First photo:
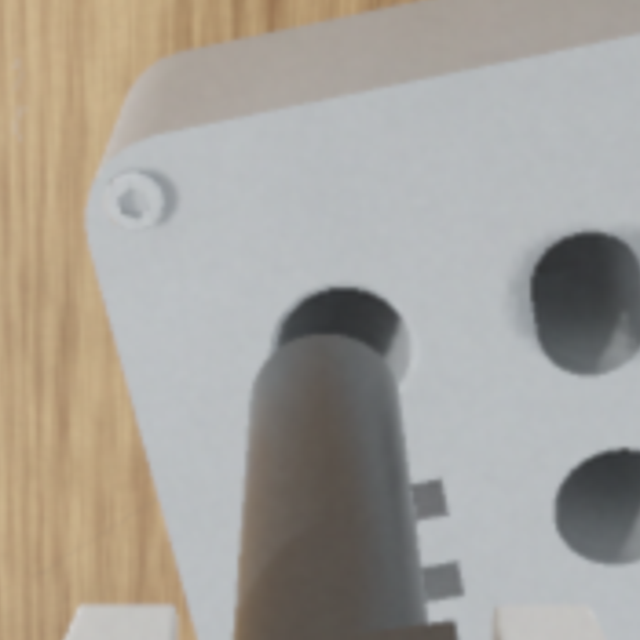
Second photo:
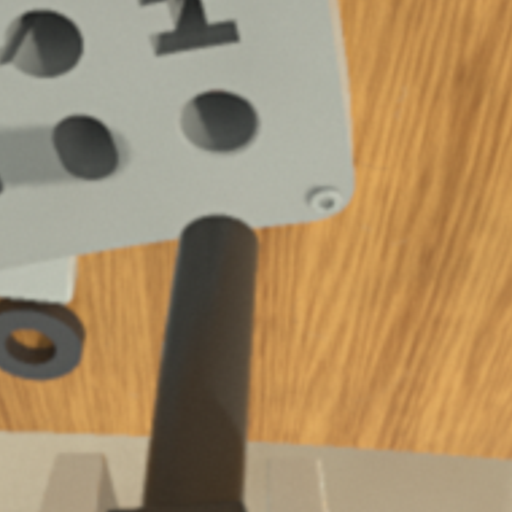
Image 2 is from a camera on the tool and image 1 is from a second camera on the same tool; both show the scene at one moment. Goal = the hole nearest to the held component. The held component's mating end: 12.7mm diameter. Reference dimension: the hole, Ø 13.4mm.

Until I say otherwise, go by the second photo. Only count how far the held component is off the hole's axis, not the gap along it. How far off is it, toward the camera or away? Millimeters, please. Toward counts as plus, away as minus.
-5 mm
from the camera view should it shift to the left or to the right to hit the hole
to the left
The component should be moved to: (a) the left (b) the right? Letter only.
a
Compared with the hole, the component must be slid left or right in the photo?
Left
